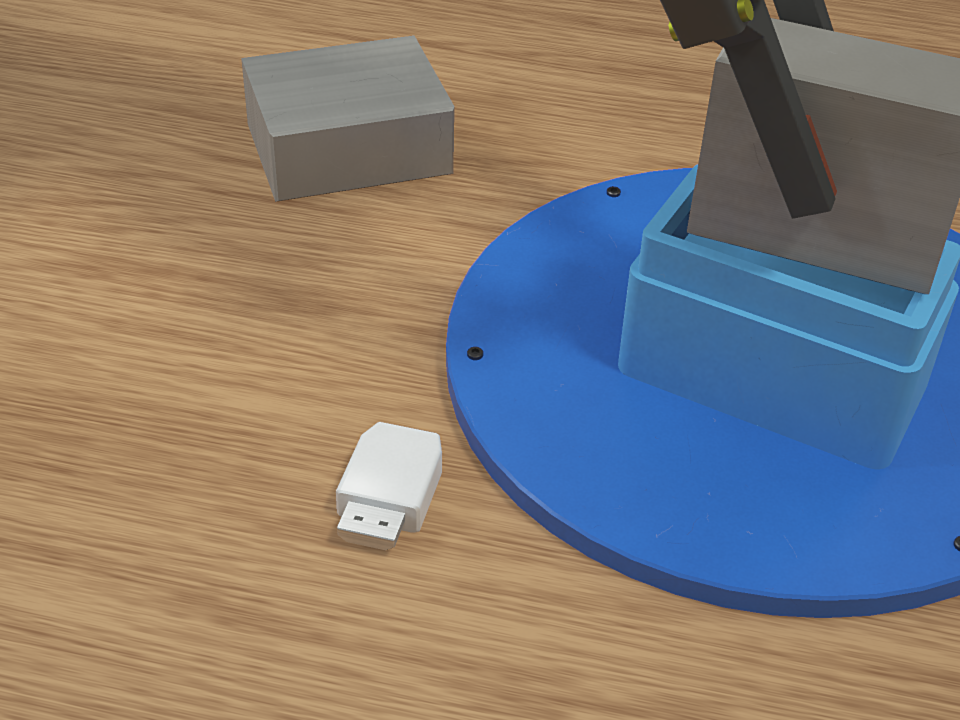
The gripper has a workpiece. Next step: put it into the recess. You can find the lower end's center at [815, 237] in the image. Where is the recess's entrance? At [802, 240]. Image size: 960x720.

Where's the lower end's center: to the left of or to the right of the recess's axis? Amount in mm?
Right, 2.8 mm
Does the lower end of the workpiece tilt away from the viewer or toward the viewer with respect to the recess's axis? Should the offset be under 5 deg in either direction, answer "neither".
neither
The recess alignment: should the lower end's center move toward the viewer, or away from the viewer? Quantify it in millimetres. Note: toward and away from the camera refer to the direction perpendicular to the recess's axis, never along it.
Away, 0.3 mm
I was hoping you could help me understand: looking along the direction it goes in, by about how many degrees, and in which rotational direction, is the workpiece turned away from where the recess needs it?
7° counterclockwise
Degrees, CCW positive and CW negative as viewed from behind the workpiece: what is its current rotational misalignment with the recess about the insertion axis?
7°
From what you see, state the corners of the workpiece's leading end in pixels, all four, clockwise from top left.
[714, 185], [938, 241], [924, 294], [690, 234]
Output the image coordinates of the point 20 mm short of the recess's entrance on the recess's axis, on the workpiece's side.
[817, 172]
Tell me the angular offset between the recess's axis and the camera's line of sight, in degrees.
55 deg
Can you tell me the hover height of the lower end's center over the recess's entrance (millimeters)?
1.8 mm
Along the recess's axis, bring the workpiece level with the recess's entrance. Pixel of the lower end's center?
[813, 243]
